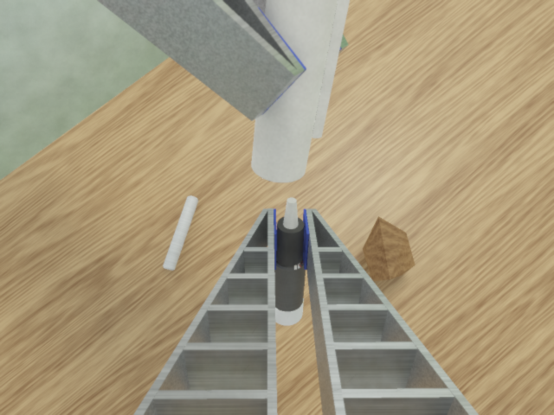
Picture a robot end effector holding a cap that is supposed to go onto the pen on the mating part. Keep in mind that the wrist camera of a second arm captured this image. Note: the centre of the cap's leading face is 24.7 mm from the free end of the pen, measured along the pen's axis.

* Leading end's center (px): [278, 167]
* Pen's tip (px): [291, 200]
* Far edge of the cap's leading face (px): [279, 154]
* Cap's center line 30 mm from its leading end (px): [294, 50]
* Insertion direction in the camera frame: [-0.02, 0.79, 0.62]
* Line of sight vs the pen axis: 53 degrees
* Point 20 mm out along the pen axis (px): [294, 147]
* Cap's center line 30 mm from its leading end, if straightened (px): [280, 49]
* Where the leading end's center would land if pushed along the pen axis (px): [276, 238]
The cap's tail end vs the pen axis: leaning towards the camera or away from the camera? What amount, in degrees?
0 degrees
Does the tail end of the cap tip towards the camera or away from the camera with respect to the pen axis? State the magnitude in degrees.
0 degrees
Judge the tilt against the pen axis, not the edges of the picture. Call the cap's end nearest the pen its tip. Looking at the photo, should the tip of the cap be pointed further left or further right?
It should be pointed further right.
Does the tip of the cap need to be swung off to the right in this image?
Yes.
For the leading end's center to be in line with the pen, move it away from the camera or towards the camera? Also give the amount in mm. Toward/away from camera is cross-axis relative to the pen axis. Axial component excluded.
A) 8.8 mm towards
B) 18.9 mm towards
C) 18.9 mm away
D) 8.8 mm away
C
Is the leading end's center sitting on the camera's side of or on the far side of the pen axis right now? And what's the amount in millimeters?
Camera's side, 18.9 mm
